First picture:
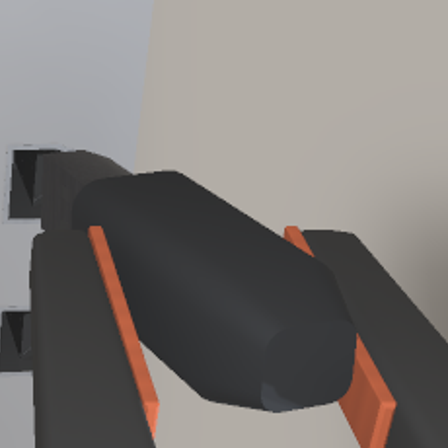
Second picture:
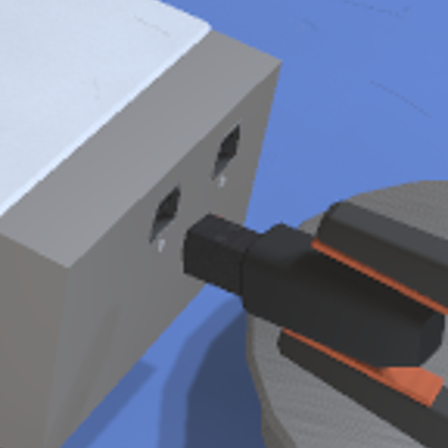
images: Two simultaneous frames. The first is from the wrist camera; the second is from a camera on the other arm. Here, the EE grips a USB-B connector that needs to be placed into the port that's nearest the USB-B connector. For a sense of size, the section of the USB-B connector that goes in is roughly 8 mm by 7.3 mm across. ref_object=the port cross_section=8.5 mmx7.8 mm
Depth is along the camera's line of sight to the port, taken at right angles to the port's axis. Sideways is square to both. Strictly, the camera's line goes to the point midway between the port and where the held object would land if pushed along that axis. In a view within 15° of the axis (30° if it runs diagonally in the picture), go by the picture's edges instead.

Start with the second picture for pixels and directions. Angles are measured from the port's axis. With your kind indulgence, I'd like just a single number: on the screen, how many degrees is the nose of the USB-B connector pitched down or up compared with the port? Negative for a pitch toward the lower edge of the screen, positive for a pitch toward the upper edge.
-3°
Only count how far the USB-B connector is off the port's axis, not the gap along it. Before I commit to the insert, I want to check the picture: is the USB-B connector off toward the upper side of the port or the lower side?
It's off toward the lower side in the picture.
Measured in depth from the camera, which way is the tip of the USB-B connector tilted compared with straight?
Away from the camera
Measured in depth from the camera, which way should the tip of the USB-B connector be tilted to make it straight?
Toward the camera
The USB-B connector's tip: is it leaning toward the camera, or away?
away
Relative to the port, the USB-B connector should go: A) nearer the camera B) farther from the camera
B
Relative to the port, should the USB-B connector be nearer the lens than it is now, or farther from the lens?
Farther
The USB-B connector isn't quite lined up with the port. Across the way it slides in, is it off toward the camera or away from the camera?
toward
